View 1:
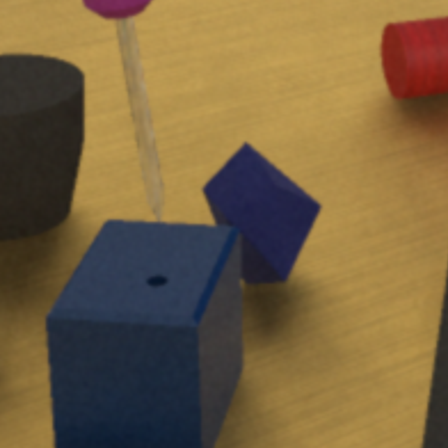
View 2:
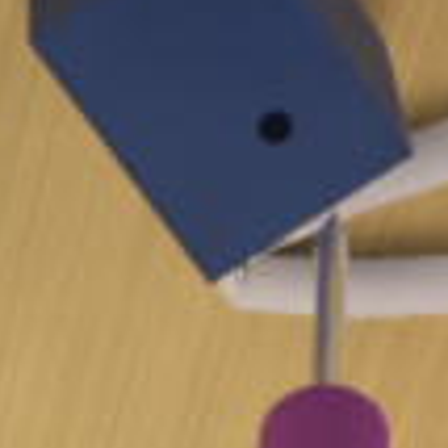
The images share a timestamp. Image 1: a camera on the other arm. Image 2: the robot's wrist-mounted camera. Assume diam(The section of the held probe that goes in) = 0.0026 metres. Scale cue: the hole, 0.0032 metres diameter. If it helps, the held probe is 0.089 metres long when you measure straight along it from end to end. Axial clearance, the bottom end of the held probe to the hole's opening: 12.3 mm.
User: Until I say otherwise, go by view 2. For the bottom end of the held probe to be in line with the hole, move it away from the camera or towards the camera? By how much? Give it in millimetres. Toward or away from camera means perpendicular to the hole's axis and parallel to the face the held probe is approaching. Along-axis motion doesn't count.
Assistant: 3 mm towards
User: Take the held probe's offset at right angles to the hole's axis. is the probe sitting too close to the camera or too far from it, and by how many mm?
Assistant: too far from the camera, 3 mm
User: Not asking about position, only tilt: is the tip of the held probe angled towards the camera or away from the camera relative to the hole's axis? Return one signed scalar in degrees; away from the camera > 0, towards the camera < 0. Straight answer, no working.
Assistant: -3
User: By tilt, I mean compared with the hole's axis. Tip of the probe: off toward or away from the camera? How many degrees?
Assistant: Toward, 3°
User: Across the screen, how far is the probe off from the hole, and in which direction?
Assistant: 4 mm to the right
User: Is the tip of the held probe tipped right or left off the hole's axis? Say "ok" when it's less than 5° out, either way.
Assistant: right
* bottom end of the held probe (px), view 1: (160, 222)
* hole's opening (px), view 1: (157, 281)
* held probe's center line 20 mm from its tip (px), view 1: (137, 94)
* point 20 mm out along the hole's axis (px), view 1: (152, 158)
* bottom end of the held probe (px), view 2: (333, 212)
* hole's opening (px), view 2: (275, 127)
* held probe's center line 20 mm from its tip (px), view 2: (328, 338)
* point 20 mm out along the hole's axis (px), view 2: (290, 226)
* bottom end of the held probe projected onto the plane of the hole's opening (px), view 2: (322, 152)
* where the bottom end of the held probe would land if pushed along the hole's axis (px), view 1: (163, 297)
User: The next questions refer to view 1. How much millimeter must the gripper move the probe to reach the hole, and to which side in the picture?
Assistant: 1 mm to the left
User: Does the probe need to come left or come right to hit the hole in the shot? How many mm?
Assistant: Left, 1 mm
